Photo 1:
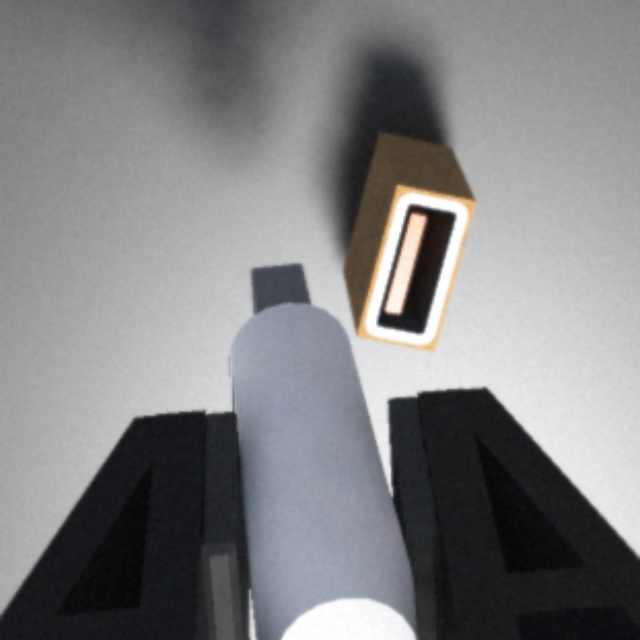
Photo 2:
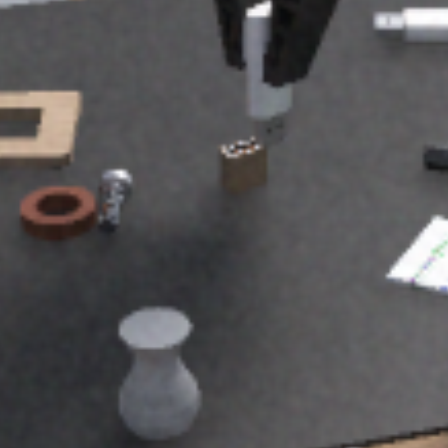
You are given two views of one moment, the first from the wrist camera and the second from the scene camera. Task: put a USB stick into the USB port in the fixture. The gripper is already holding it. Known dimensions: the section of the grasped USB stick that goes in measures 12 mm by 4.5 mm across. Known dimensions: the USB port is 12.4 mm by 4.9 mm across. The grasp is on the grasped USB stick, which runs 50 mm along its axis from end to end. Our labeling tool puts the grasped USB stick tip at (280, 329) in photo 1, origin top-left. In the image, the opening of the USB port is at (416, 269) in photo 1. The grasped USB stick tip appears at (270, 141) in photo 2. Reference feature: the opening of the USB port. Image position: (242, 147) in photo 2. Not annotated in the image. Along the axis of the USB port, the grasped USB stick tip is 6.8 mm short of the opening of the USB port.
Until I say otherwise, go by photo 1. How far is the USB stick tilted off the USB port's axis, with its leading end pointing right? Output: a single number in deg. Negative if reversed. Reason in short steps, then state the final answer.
Leading end at (280, 329)
30 mm back along its center line: (315, 520)
If it were straight, that would be at (302, 518)
The difference has a component of 12.6 px right
At about 14.58 px/mm, that's 12.6 / 14.58 = 0.9 mm
Its back end leans asin(0.9 / 30) = 2° that way, so its leading end points left
=> -2
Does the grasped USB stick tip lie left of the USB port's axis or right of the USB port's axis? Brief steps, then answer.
Leading end at (280, 329), USB port at (416, 269)
Gap along the axis ≈ 6.8 mm
Pushed straight in, it lands at (277, 296)
Its miss has a component of 141.7 px left
Scale that way ≈ 11.05 px/mm
Offset = 141.7 / 11.05 = 12.8 mm
=> Left
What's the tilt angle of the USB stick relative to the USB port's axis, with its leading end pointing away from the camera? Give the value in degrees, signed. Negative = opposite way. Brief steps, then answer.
If it were straight, the USB stick would be seen about 25° from end-on
It's seen about 26° from end-on
Its back end leans 26 - 25 = 1° away from the camera, so its leading end points toward the camera
=> -1
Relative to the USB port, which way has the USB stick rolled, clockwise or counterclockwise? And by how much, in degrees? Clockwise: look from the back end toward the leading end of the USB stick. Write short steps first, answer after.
Across its leading end, its midline runs from (254, 332) to (306, 326)
Matched to the USB port, that would run from (255, 324) to (306, 333)
So it's rolled about 18° counterclockwise
=> Counterclockwise, 18 degrees
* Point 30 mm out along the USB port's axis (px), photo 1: (468, 432)
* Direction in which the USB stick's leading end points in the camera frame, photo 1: [-0.14, -0.19, 0.97]
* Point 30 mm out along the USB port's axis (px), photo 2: (240, 71)
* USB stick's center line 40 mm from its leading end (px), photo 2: (266, 35)
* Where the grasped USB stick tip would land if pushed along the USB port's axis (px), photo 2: (271, 158)
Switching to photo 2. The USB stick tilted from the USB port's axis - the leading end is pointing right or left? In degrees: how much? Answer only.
Right, 1 degree
